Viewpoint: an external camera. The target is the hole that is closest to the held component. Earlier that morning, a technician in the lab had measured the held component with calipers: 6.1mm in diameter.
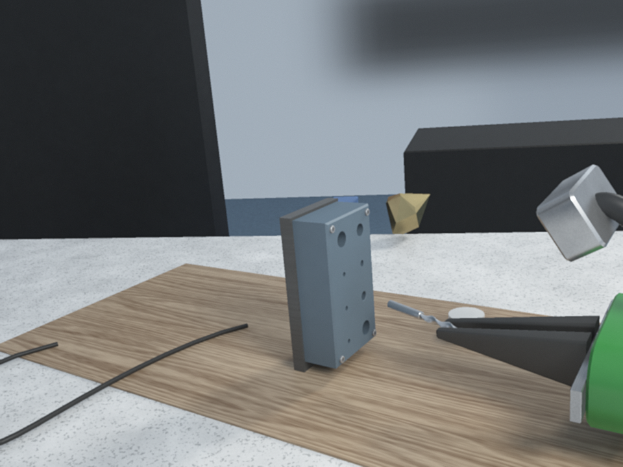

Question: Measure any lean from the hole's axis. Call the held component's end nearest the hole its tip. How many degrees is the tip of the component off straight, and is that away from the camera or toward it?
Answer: 18°, away from the camera
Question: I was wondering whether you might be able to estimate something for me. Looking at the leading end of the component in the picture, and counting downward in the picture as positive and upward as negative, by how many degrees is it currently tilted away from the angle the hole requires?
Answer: -9°
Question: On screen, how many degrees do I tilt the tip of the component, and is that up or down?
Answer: 9°, down
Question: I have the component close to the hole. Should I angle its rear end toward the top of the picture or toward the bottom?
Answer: Top
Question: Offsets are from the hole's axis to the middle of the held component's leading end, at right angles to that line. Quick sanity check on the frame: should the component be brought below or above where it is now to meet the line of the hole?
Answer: Above
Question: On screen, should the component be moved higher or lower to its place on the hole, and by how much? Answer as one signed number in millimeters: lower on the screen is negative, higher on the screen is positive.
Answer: +3 mm
